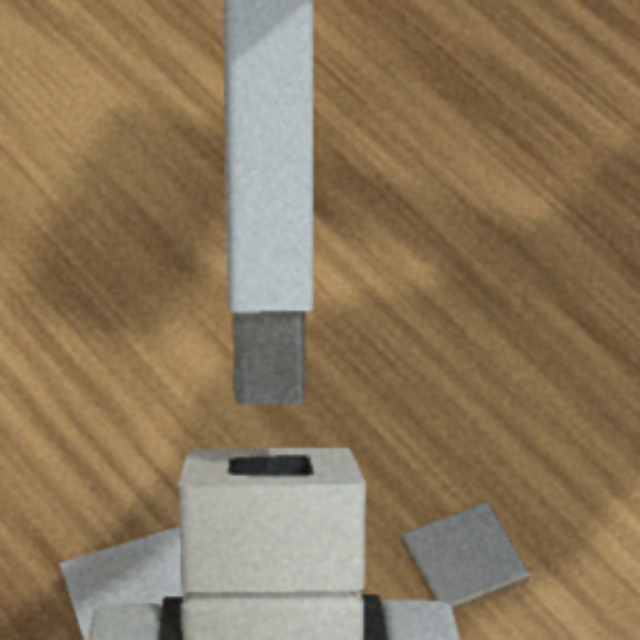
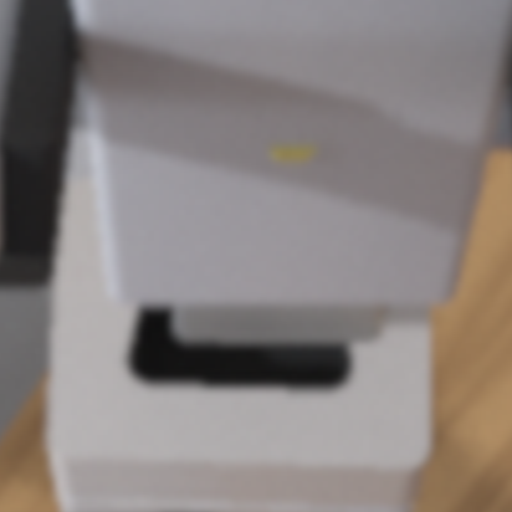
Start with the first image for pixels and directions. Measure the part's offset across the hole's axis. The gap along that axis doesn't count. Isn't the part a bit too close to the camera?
No
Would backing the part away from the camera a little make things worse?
Yes
